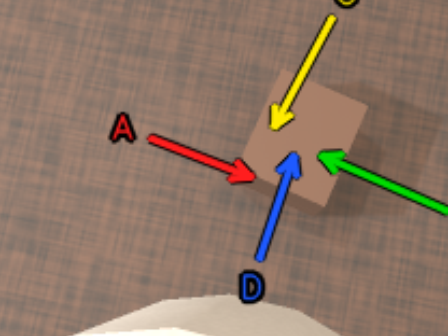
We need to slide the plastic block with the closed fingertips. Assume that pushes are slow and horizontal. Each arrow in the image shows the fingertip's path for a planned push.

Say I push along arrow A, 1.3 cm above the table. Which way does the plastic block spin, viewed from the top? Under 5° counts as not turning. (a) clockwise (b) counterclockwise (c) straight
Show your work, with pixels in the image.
The push goes from (151, 138) to (250, 176).
In the image, it goes mostly right.
The center of mass is at (298, 144).
The push's line passes below the center of mass.
Pushing right, below the center of mass, turns it counterclockwise.
Answer: b
